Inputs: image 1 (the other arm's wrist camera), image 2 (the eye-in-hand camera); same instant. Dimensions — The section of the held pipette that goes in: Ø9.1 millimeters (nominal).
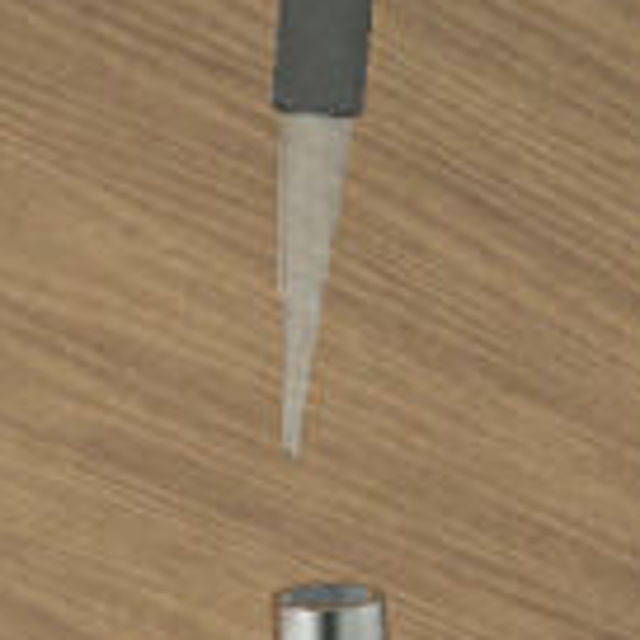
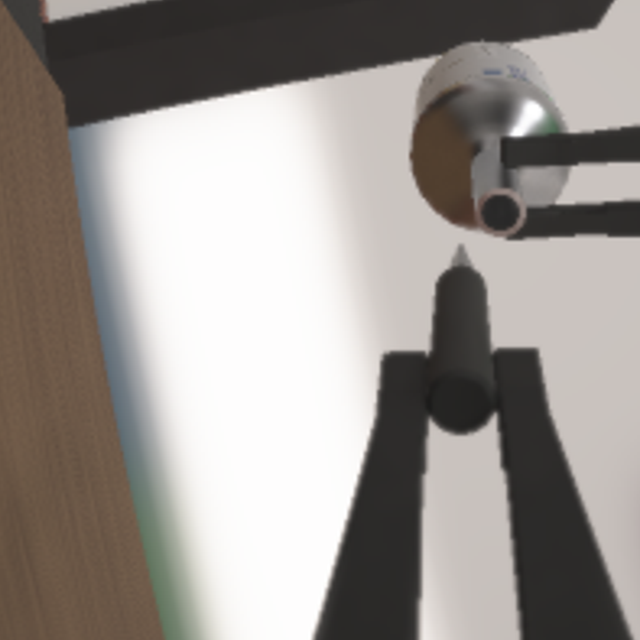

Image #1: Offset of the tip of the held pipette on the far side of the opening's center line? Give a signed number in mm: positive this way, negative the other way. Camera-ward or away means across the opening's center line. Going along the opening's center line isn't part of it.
11

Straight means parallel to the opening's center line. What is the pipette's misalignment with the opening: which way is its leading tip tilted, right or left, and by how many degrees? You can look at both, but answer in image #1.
Left, 7 degrees

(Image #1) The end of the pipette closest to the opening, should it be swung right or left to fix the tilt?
It should be swung right.

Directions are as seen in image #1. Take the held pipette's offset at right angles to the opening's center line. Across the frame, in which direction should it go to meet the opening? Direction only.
right

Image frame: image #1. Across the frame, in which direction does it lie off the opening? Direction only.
left

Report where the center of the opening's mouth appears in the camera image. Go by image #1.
(328, 595)

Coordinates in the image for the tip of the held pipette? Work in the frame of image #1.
(289, 451)

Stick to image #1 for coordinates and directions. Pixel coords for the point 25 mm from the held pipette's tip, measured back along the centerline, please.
(305, 252)

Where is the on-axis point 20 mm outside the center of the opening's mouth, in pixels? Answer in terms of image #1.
(321, 431)

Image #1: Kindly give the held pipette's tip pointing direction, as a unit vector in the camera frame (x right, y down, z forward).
[-0.08, 0.97, 0.23]

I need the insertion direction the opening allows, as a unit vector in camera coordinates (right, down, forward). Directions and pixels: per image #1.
[0.04, 0.97, 0.24]

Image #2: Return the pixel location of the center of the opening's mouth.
(500, 212)

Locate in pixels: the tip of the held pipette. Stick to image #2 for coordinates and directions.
(460, 247)

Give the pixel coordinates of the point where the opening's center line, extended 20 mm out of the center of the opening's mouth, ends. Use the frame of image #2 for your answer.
(504, 236)

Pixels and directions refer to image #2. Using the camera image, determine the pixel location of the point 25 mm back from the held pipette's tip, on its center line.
(460, 270)

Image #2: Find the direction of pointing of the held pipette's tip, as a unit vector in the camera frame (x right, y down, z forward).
[-0.01, -0.19, 0.98]

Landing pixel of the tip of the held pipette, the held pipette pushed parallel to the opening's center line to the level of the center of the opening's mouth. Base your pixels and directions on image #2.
(460, 228)

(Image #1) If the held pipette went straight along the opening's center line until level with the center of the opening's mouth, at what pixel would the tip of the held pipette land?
(295, 574)

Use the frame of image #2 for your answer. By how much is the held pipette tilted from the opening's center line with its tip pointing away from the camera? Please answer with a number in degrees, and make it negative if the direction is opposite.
7

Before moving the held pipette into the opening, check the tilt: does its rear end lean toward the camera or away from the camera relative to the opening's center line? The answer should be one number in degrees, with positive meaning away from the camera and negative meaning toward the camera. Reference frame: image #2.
-7
